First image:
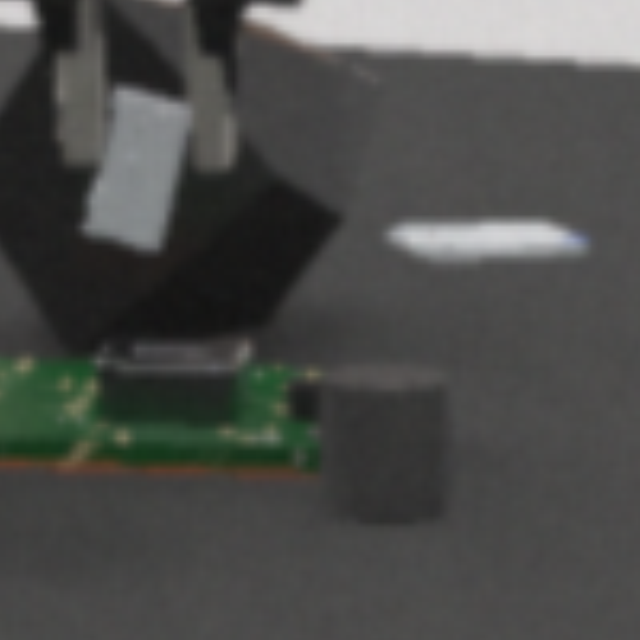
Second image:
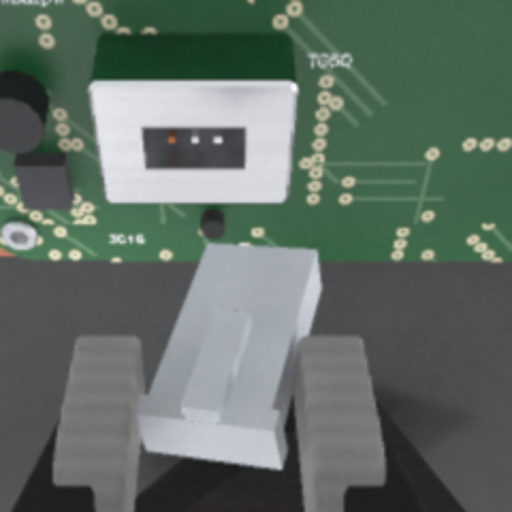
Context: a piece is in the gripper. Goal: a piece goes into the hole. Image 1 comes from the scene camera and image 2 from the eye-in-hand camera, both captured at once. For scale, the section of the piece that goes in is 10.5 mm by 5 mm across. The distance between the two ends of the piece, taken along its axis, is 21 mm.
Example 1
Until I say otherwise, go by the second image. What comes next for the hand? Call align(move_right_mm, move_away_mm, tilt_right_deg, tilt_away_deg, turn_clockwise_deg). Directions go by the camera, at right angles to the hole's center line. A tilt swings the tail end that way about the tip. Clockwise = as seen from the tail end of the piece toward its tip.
align(-7.1, -0.7, 15, -2, 10)
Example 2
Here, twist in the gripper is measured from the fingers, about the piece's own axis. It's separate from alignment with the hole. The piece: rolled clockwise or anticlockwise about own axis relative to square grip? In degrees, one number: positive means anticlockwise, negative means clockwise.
10
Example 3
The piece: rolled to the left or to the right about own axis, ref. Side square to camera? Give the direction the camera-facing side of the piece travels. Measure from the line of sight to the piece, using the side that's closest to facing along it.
Left
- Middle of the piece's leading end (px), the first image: (122, 237)
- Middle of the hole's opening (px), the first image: (172, 351)
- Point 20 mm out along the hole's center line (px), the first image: (169, 218)
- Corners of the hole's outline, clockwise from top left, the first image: (139, 345), (212, 347), (207, 357), (132, 355)
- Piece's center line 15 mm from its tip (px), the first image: (146, 139)
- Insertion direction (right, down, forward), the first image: [-0.02, 0.92, 0.39]
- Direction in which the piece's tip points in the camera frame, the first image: [-0.28, 0.89, 0.36]
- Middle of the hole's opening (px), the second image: (194, 148)
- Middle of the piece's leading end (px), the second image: (265, 263)
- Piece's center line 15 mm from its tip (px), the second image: (224, 387)
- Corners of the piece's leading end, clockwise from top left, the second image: (208, 241), (317, 247), (321, 286), (217, 278)
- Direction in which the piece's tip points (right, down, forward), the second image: [0.26, -0.79, 0.55]
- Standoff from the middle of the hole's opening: 16.8 mm
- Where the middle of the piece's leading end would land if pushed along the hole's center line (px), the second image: (260, 153)
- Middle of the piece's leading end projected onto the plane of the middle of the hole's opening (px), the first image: (126, 348)
